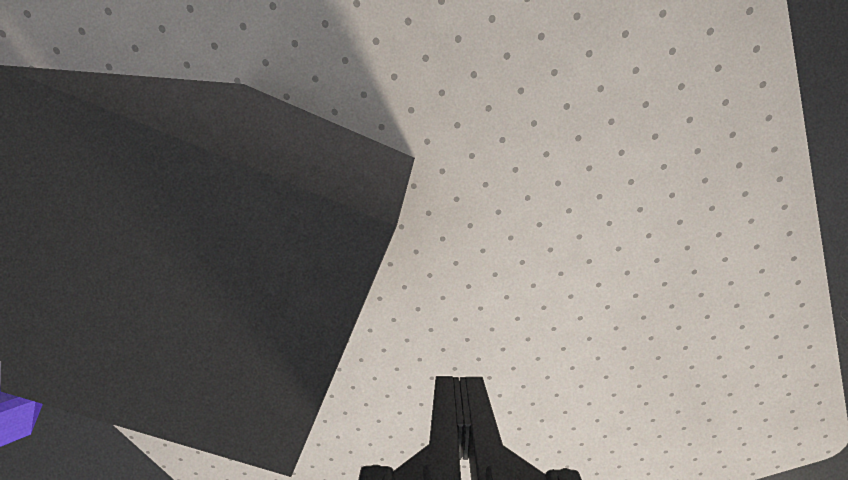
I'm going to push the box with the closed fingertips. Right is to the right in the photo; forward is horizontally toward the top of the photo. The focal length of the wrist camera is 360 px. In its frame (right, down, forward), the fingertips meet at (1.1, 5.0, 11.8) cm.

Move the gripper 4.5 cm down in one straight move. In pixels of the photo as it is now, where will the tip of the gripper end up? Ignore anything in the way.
(451, 315)

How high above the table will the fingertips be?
2.4 cm

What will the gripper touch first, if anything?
Nothing
